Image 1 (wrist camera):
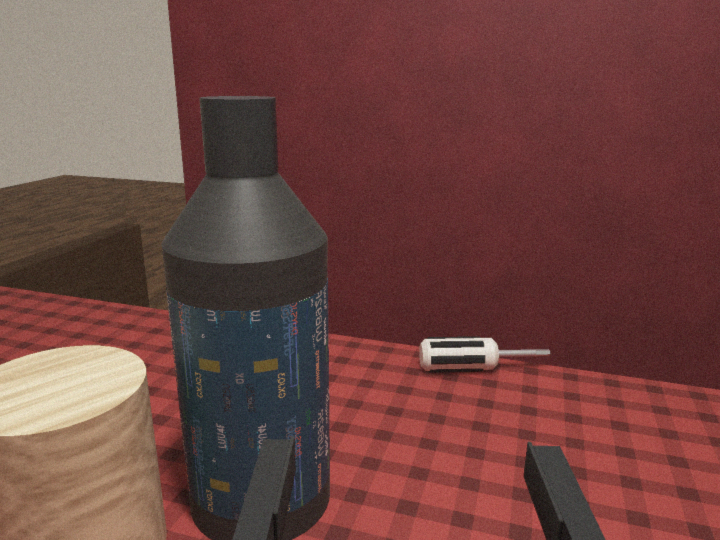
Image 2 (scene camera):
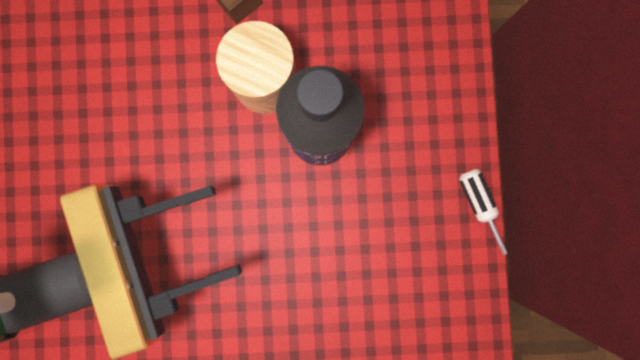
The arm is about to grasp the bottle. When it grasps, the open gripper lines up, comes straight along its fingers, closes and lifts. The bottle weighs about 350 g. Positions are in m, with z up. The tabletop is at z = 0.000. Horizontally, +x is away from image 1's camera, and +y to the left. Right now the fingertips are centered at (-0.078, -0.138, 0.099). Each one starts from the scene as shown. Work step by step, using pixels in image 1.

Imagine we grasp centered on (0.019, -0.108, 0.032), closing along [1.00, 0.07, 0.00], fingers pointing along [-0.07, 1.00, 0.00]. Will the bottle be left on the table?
Open fingertips: (320, 407) and (320, 487)
Their height above the table: 0.032 m
Way in: clear.
The fingers overlap it by 0.004 m from their tips.
They only catch its edge, so the first finger pushes it aside.
Answer: Yes

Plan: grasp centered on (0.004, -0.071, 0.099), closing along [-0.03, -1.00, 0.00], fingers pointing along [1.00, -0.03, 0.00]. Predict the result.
Open fingertips: (147, 320) and (296, 323)
Their height above the table: 0.099 m
Way in: a finger hits the bottle at (296, 316).
Answer: A finger hits the bottle on the way in.

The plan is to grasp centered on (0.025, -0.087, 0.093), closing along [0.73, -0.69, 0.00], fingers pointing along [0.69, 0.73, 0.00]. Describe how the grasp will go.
Open fingertips: (212, 337) and (321, 297)
Their height above the table: 0.093 m
Way in: a finger hits the bottle at (239, 364).
Answer: A finger hits the bottle on the way in.
